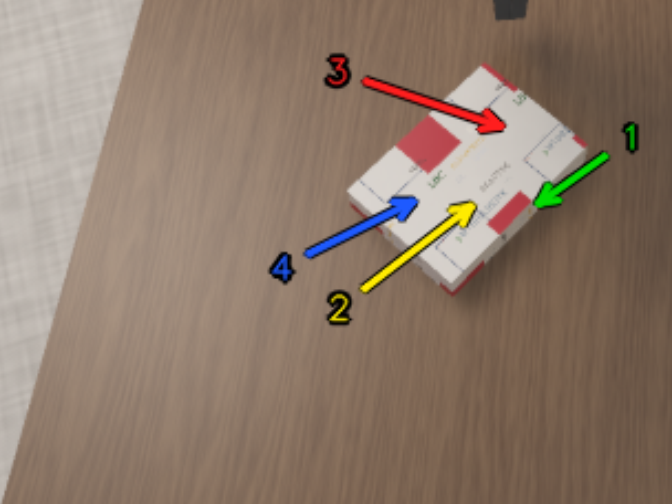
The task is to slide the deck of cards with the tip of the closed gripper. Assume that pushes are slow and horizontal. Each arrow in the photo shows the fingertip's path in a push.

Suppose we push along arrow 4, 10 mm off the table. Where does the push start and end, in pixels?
From [308, 253] to [412, 201]

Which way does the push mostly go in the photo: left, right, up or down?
right

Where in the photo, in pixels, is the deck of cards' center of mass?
[469, 175]

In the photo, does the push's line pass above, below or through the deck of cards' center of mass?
Through it

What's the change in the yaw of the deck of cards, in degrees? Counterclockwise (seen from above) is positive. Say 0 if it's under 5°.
0
